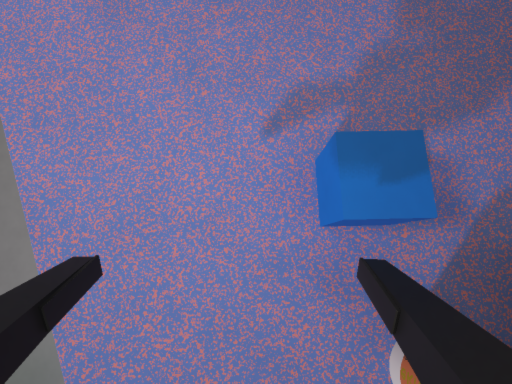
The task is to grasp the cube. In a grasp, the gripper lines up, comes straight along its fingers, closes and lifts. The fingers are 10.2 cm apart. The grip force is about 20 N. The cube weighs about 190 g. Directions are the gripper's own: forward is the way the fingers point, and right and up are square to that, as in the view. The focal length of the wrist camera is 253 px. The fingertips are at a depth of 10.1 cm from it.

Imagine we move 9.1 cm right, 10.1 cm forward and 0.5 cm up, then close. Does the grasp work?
Yes.

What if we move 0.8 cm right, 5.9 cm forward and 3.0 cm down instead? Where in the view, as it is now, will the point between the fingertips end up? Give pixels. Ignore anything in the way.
(251, 252)

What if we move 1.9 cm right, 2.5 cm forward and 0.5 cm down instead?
(273, 245)
